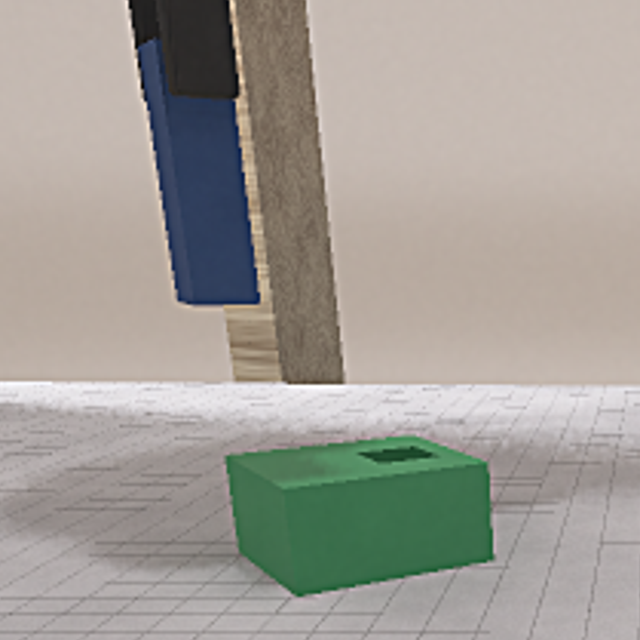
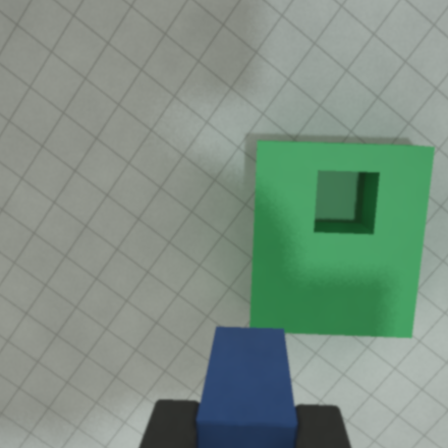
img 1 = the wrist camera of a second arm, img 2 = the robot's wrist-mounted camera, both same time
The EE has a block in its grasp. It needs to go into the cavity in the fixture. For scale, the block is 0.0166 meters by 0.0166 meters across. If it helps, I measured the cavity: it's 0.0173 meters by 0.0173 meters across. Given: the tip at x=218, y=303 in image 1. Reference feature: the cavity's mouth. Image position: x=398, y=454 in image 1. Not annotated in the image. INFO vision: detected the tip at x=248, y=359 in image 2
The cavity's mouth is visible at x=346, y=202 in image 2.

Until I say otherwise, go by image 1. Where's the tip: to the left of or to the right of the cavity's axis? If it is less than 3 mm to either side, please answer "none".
left
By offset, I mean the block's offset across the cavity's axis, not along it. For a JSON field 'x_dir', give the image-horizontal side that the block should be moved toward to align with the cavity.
right
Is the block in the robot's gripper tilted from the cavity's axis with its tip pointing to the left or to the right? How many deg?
0 deg
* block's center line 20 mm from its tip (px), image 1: x=207, y=220
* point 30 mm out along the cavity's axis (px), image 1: x=388, y=341
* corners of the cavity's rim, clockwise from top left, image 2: x=317, y=170, x=379, y=172, x=373, y=234, x=313, y=232
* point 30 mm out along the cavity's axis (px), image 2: x=361, y=214
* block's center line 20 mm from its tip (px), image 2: x=247, y=387
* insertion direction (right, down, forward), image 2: [0.04, -0.32, 0.95]
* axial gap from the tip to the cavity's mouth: 39.4 mm
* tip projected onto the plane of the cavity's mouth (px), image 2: x=250, y=318
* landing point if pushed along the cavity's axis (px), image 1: x=240, y=453
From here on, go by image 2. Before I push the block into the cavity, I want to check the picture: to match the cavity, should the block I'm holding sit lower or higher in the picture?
higher
